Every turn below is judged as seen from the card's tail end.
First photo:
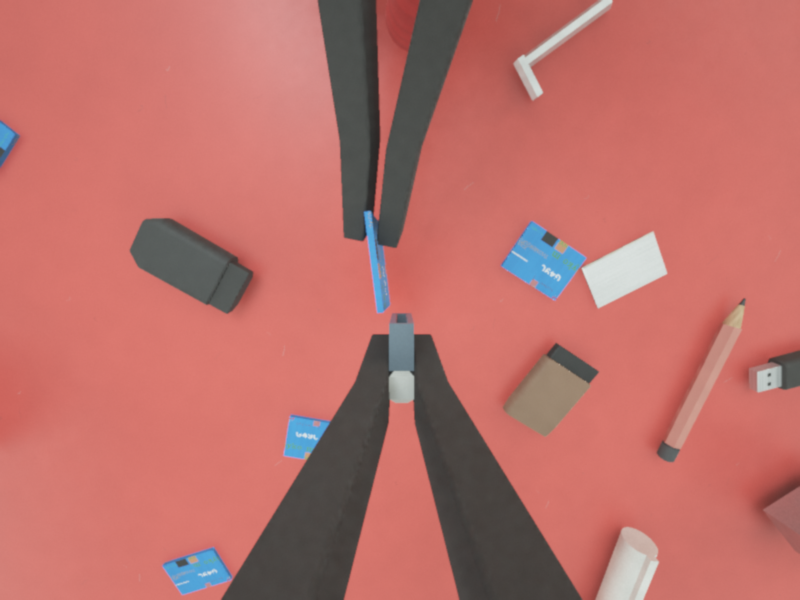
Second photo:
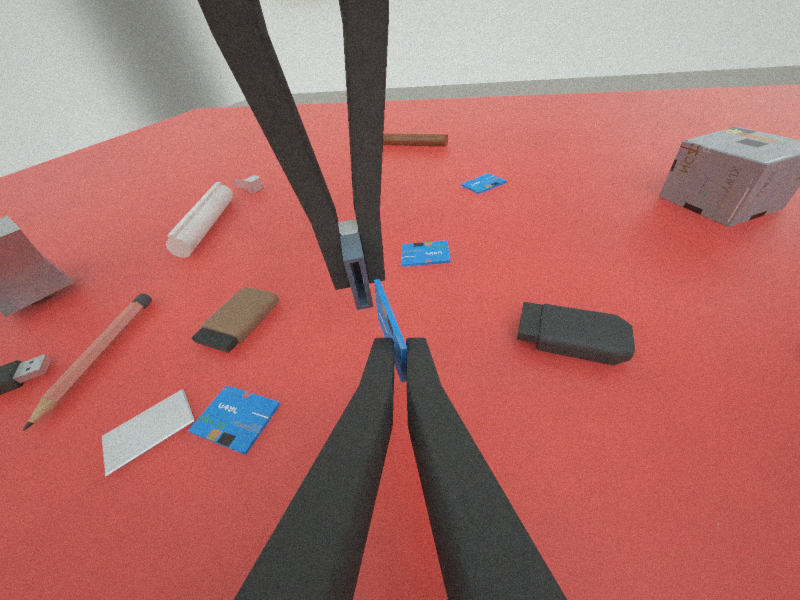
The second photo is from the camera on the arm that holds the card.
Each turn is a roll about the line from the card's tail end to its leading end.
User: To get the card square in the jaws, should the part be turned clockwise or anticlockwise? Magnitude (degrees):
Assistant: clockwise, 0.3 degrees
